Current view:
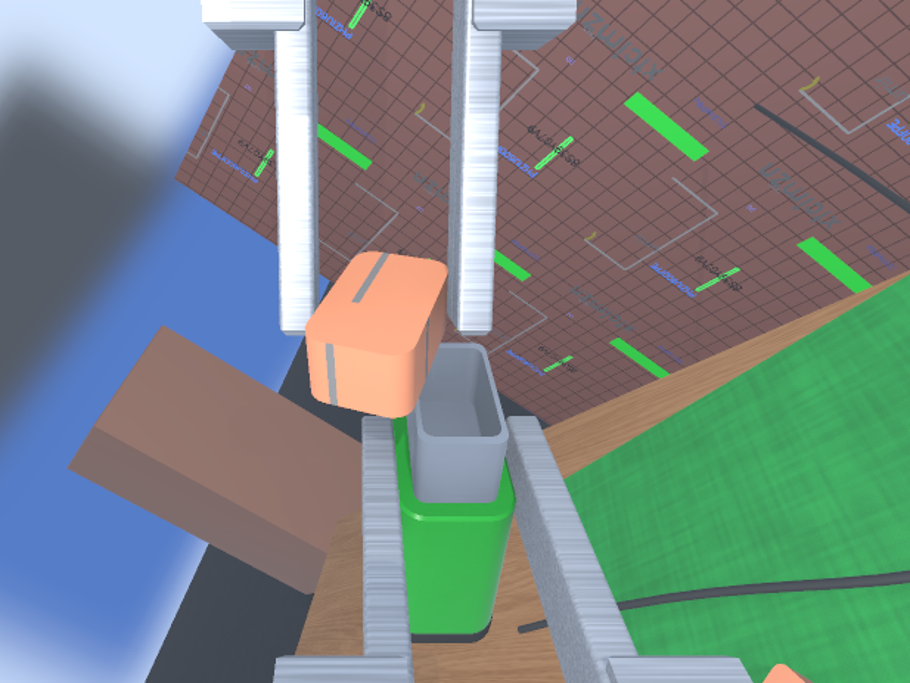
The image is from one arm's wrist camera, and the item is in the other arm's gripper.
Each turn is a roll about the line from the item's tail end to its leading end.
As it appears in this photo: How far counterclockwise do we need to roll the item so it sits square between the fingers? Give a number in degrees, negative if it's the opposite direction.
+20

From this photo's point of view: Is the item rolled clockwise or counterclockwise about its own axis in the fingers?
clockwise
